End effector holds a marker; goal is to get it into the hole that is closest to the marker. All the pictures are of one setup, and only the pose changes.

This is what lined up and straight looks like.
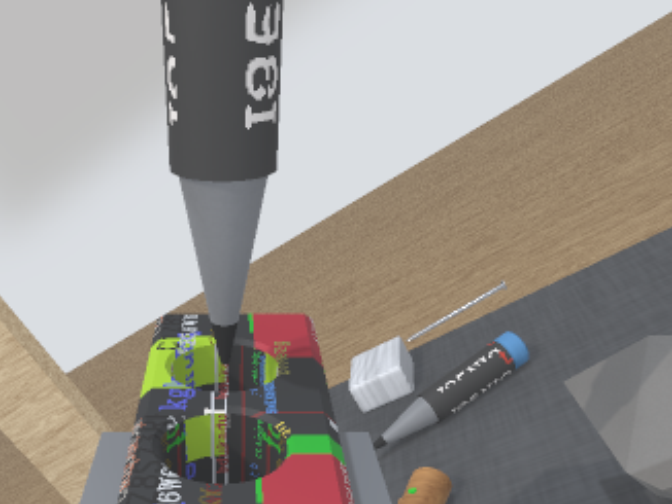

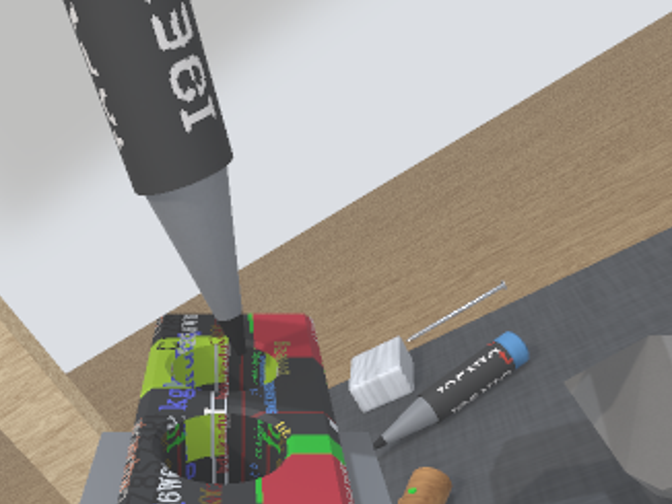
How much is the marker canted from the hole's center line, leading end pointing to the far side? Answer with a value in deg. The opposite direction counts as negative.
2

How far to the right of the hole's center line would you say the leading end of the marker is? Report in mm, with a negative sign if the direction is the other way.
3.5

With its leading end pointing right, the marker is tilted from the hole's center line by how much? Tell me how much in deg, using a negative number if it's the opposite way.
17
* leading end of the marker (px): (241, 353)

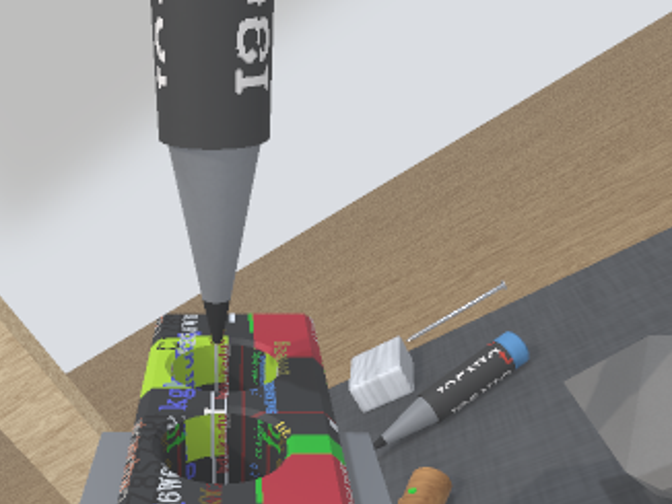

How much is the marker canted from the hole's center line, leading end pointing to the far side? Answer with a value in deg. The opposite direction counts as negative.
0

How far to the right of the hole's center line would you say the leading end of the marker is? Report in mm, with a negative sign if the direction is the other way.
-1.5

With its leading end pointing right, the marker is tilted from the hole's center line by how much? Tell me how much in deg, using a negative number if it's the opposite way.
0
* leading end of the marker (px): (217, 341)

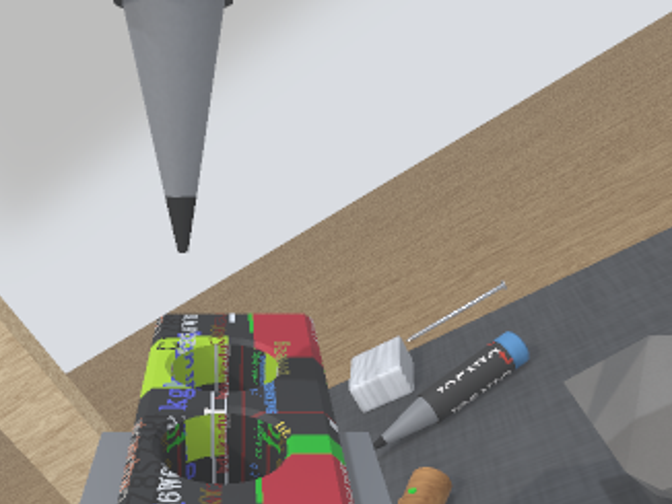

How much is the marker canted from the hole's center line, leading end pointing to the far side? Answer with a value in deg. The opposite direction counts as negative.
-11

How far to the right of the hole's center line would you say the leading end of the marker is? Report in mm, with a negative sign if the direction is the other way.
-7.3

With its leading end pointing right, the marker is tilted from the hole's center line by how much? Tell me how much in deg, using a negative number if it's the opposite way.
0
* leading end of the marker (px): (182, 251)

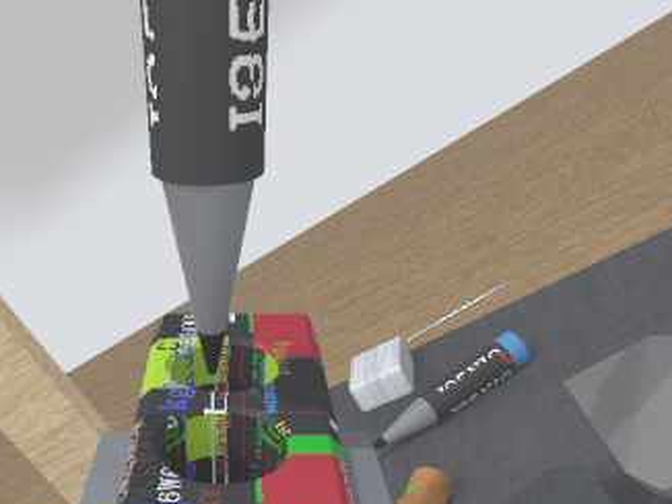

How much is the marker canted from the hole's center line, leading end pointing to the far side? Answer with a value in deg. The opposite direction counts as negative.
0

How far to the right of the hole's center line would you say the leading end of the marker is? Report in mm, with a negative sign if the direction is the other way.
-2.5

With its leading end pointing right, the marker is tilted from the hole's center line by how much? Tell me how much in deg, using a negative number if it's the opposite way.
0
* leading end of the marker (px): (212, 372)
